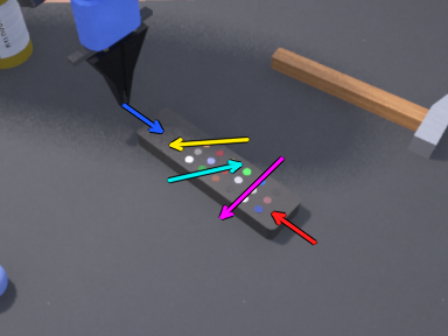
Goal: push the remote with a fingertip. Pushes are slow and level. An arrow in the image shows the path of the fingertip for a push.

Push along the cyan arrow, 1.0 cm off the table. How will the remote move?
It slides along with almost no turn.
